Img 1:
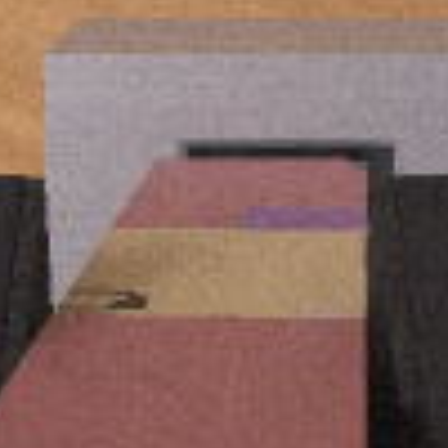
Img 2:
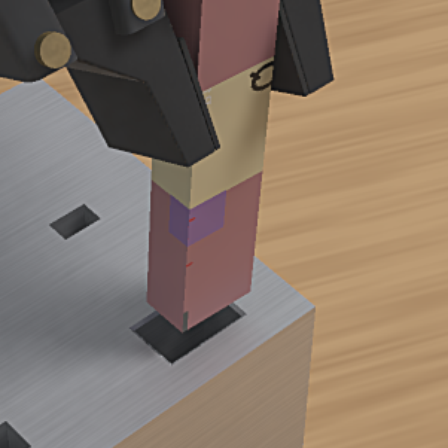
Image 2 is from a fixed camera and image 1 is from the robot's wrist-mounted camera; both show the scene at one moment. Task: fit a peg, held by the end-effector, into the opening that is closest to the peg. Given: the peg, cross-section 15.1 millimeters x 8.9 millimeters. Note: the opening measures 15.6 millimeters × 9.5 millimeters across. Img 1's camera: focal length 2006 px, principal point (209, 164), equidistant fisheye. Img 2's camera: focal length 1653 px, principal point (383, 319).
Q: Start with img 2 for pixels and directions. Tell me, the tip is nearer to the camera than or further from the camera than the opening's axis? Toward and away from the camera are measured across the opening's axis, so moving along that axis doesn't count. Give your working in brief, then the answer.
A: Tip at (198, 296), opening at (188, 321)
Gap along the axis ≈ 4.5 mm
Pushed straight in, it lands at (198, 314)
Its miss has a component of 6.8 px further from the camera
Scale that way ≈ 4.55 px/mm
Offset = 6.8 / 4.55 = 1.5 mm
So: further
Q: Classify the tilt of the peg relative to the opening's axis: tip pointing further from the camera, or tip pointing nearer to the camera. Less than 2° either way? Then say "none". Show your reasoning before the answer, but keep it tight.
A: Tip at (198, 296)
50 mm back along its center line: (215, 55)
If it were straight, that would be at (200, 69)
The difference has a component of 15.8 px further from the camera
At about 4.62 px/mm, that's 15.8 / 4.62 = 3.4 mm
Its back end leans asin(3.4 / 50) = 4° that way, so its tip points nearer to the camera
So: nearer
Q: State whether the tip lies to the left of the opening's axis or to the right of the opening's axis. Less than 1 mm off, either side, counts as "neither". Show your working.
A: Tip at (198, 296), opening at (188, 321)
Gap along the axis ≈ 4.5 mm
Pushed straight in, it lands at (198, 314)
Its miss has a component of 10.3 px to the right
Scale that way ≈ 5.98 px/mm
Offset = 10.3 / 5.98 = 1.7 mm
So: right
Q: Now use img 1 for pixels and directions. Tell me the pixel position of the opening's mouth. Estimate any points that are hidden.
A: (290, 210)
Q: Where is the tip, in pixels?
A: (261, 220)
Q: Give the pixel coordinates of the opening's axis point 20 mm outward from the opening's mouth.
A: (303, 258)
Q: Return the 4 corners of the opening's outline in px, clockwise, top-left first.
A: (186, 147), (395, 147), (394, 272), (186, 272)
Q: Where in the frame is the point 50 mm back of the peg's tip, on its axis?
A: (207, 410)
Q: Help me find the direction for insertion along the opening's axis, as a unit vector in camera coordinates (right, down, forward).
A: [0.00, -0.13, 0.99]
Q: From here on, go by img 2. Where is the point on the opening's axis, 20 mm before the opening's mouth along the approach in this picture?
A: (188, 240)
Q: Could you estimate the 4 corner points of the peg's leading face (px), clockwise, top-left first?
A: (146, 302), (215, 262), (250, 291), (182, 332)
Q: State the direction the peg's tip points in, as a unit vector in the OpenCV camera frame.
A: [-0.13, 0.69, 0.71]
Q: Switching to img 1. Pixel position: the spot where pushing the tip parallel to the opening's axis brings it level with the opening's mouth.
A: (260, 210)
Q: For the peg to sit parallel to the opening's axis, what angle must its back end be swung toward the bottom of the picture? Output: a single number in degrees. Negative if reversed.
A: -1
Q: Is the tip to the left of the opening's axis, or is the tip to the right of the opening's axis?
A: left
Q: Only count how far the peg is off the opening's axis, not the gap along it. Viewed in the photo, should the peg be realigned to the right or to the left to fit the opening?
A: Right
